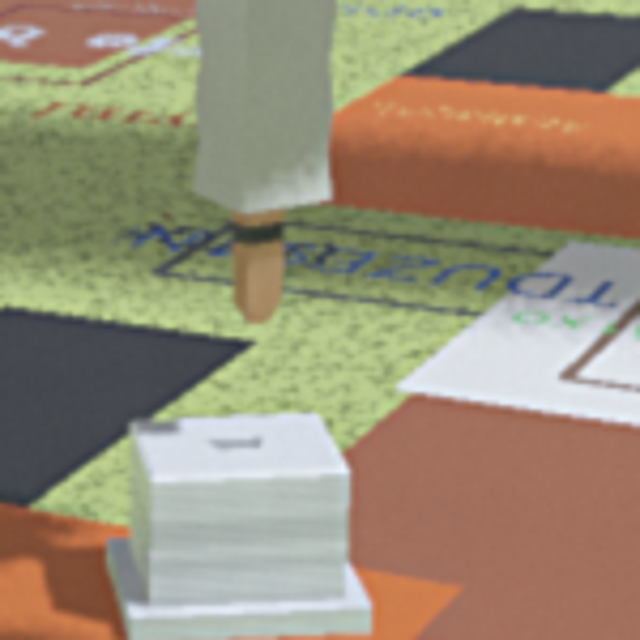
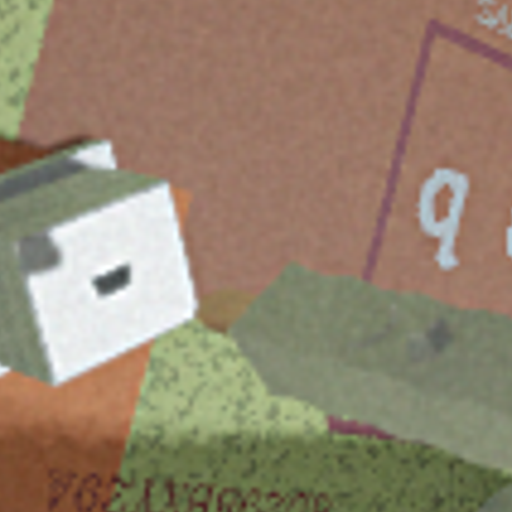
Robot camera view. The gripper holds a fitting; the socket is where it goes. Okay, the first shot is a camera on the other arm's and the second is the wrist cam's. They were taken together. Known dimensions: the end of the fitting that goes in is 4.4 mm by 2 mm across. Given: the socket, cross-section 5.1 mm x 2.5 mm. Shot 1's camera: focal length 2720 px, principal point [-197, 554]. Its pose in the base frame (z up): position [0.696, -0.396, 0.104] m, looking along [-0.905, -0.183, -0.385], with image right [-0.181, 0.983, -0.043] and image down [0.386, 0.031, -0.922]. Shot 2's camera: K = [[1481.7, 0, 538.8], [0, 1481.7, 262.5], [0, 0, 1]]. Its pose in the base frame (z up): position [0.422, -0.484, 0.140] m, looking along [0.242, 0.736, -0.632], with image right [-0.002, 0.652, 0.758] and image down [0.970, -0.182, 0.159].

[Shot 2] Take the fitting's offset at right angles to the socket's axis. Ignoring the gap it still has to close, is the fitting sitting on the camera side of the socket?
No

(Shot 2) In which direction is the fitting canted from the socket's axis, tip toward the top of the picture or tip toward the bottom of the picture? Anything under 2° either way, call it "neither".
neither
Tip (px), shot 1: [258, 322]
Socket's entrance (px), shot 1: [236, 443]
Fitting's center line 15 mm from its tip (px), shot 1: [262, 159]
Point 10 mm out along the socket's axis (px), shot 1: [238, 340]
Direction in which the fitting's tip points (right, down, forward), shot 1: [0.04, 0.92, 0.38]
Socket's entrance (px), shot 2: [113, 281]
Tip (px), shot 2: [201, 305]
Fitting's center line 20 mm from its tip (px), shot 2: [343, 346]
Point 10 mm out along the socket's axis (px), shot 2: [173, 298]
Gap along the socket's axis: 11.9 mm
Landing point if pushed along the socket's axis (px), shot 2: [128, 284]
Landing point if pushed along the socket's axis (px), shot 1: [255, 446]

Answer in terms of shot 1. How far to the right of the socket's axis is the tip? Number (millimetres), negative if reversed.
1.7
